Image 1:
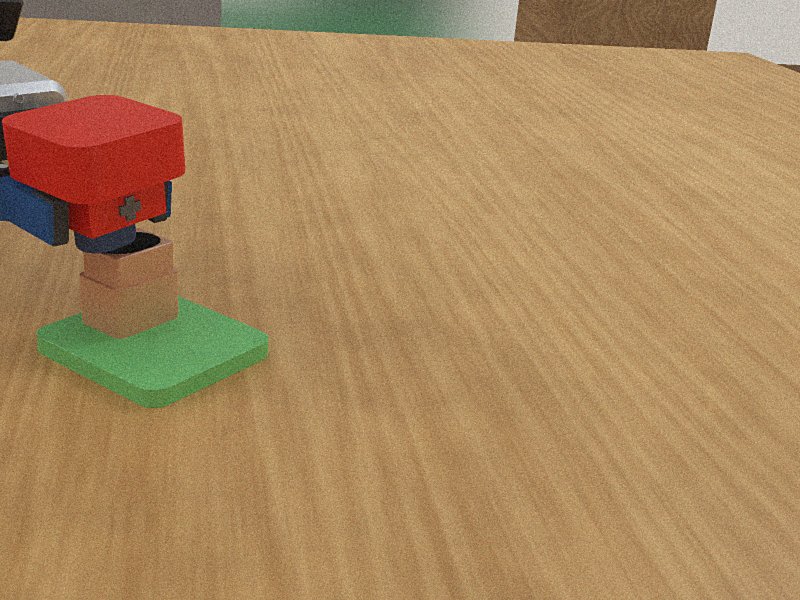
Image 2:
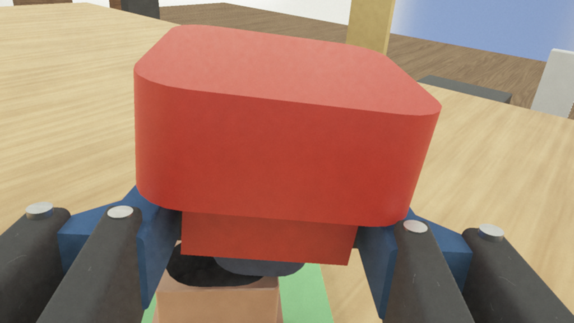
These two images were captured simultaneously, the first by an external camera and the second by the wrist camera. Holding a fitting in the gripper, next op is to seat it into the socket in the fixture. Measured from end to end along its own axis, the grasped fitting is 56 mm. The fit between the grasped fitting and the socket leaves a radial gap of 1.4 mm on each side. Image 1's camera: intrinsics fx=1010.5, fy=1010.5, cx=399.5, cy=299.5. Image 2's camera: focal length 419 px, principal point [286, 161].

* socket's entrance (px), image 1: [128, 242]
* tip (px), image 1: [106, 241]
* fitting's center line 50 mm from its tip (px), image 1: [94, 133]
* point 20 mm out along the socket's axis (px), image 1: [127, 200]
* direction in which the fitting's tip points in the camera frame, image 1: [-0.03, 0.89, 0.46]
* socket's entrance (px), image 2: [219, 259]
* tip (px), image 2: [259, 253]
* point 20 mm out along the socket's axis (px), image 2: [219, 200]
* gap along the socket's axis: 3.0 mm
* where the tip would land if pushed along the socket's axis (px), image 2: [258, 261]
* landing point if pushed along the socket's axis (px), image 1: [106, 248]

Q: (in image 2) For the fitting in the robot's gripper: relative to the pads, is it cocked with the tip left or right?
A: left

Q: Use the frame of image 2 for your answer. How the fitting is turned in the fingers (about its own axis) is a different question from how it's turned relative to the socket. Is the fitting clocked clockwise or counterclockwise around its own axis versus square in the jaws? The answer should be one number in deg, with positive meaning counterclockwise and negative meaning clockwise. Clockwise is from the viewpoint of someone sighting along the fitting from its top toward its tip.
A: +3

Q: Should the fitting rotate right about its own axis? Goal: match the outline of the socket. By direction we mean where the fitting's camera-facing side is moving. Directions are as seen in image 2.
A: yes

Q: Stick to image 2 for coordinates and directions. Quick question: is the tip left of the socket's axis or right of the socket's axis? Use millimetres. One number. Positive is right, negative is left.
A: +11.3

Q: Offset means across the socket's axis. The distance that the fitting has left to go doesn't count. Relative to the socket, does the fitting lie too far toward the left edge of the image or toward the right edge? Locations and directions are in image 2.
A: It lies too far toward the right edge.

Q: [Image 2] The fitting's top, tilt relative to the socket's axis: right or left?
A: right

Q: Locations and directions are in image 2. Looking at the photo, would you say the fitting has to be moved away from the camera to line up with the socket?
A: Yes

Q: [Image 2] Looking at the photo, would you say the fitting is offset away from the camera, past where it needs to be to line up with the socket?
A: No

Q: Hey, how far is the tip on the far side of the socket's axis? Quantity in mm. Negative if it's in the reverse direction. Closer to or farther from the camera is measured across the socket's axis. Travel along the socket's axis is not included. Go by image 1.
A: -6.2

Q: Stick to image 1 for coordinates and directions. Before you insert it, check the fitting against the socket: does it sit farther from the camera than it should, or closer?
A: Closer
